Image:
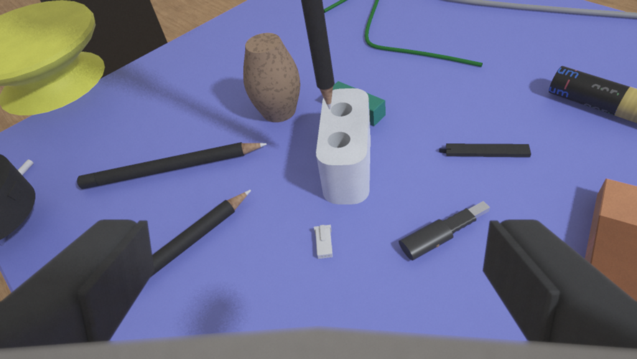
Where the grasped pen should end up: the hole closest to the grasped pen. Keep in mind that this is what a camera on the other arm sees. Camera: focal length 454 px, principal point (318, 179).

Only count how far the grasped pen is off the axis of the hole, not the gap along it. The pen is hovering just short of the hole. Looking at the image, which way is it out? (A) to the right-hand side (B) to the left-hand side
B
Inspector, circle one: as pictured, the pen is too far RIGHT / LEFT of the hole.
Left
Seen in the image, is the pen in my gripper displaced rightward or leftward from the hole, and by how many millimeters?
Leftward, 3.2 mm
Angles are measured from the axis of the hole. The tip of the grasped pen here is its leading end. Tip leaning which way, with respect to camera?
Toward the camera.
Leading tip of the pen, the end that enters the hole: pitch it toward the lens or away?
Away
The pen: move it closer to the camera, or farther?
Closer
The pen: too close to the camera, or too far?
Too far
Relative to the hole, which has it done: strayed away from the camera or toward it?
away
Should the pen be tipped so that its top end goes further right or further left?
right
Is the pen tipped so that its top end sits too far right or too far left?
left
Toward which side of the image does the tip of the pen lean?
Right
